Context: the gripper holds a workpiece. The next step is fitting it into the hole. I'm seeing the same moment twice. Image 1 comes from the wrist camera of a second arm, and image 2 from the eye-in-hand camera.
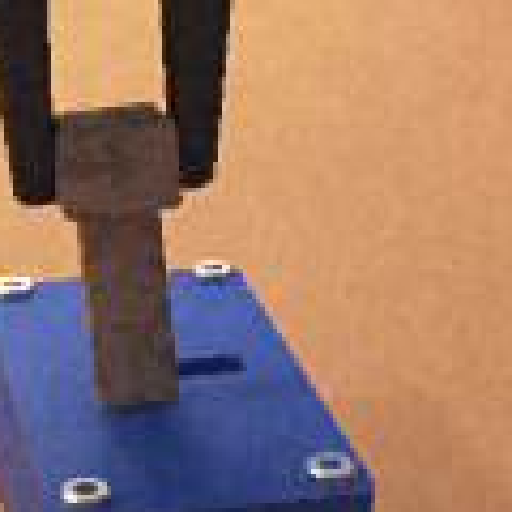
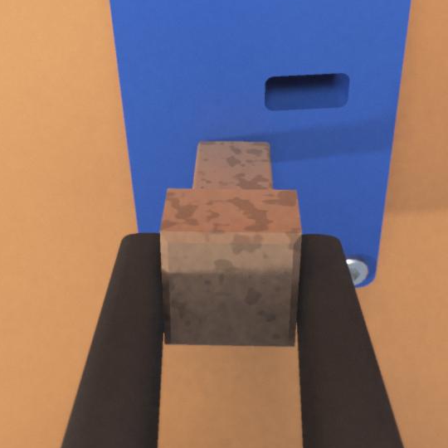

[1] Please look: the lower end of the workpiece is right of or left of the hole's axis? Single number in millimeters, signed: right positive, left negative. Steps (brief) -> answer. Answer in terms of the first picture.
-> Leading end at [137, 399], hole at [201, 367]
Gap along the axis ≈ 0.9 mm
Pushed straight in, it lands at [137, 404]
Its miss has a component of 64.2 px left
Scale that way ≈ 6.58 px/mm
Offset = 64.2 / 6.58 = 9.8 mm
=> -9.8
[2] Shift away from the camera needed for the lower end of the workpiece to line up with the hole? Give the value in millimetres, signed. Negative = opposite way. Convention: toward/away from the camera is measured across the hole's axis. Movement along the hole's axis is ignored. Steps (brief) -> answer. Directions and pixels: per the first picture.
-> The first picture: leading end at [137, 399], hole at [201, 367]
The second picture: leading end at [233, 154], hole at [306, 92]
Let g be the gap along the axis, d the offset away from the first picture's camera, and s the offset to the right in the first picture
s ≈ -9.8 mm
In the first picture it looks -4.7 mm out along the axis: 0.91 g + 0.42 d + 0.01 s = -4.7
In the second picture it looks 7.0 mm out along the axis: 0.51 g - 0.78 d + 0.37 s = 7.0
Solving: g = 0.9 mm, d = -13.0 mm
=> 13.0
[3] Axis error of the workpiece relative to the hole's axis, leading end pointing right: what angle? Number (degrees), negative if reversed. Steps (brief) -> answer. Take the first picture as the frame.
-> Leading end at [137, 399]
30 mm back along its center line: [116, 202]
If it were straight, that would be at [134, 209]
The difference has a component of 19.1 px left
At about 6.88 px/mm, that's 19.1 / 6.88 = 2.8 mm
Its rear end leans asin(2.8 / 30) = 5° that way, so its leading end points right
=> 5
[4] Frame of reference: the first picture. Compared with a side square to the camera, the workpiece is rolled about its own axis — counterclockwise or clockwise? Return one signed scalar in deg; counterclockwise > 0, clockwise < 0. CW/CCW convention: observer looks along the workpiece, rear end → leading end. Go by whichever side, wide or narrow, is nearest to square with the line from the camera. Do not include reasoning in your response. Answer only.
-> 7
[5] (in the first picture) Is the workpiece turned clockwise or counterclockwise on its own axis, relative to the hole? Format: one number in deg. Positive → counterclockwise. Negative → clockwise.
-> -2
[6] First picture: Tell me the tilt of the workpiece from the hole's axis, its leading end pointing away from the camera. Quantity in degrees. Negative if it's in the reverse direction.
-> -9
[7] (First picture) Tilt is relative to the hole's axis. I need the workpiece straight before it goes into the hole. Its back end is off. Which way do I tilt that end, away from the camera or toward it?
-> Toward the camera.
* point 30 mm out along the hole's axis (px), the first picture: [200, 184]
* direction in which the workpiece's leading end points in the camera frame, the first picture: [0.10, 0.98, 0.16]
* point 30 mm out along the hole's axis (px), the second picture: [333, 203]
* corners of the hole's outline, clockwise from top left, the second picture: [264, 76], [350, 72], [347, 107], [264, 111]
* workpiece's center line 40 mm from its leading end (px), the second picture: [230, 282]
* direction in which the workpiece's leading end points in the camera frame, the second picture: [0.04, -0.51, 0.86]
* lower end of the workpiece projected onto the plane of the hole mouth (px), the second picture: [233, 151]
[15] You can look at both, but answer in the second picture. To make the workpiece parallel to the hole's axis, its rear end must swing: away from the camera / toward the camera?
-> away
